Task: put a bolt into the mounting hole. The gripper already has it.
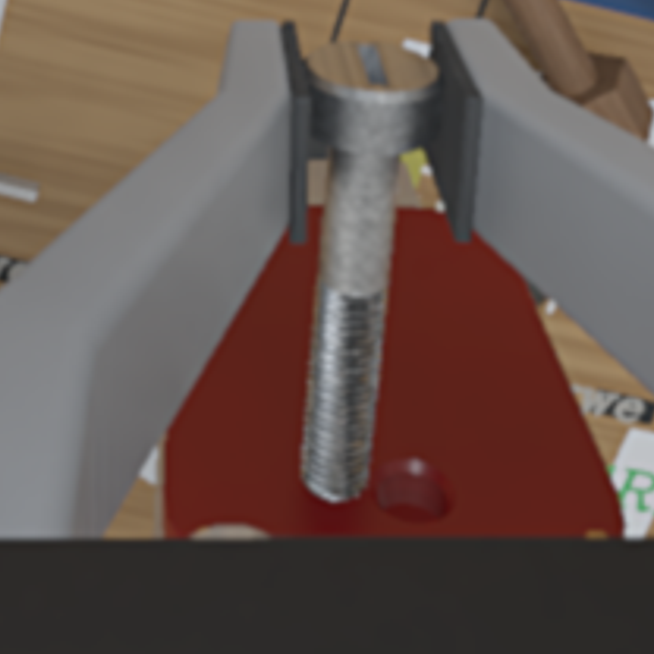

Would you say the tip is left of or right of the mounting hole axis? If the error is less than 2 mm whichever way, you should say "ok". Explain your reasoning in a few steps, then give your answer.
Tip at (334, 477), mounting hole at (412, 490)
Gap along the axis ≈ 0.2 mm
Pushed straight in, it lands at (334, 479)
Its miss has a component of 79.6 px left
Scale that way ≈ 8.55 px/mm
Offset = 79.6 / 8.55 = 9.3 mm
Answer: left

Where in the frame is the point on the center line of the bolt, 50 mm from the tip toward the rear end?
(369, 96)

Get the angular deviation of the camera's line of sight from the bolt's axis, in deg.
49°

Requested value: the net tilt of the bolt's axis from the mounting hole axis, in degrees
1°
